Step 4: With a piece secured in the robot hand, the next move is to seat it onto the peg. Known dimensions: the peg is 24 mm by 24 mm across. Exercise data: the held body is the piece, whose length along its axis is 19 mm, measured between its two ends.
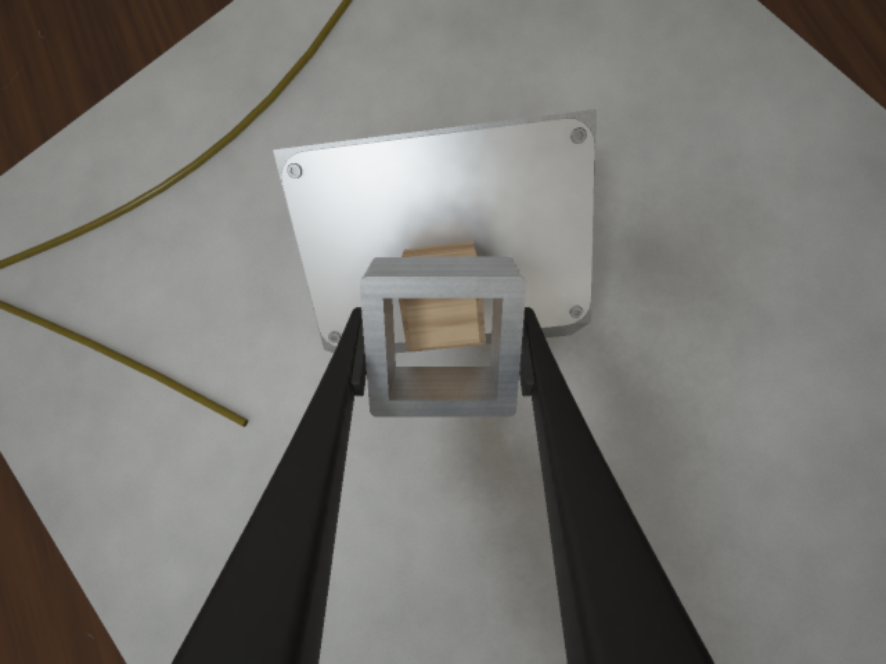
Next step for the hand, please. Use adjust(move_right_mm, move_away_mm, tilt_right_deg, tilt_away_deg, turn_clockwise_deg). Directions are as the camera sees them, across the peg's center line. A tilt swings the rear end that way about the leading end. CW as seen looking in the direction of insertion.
adjust(-0.2, -1.6, 0, 1, -7)
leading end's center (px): (442, 322)
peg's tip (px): (442, 314)
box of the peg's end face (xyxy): [402, 277, 479, 348]
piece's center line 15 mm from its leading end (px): (443, 345)
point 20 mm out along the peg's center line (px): (441, 345)
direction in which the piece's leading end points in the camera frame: [0.00, -0.40, 0.91]
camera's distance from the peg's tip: 12.7 cm
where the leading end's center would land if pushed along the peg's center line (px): (442, 319)
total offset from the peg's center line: 1.6 mm
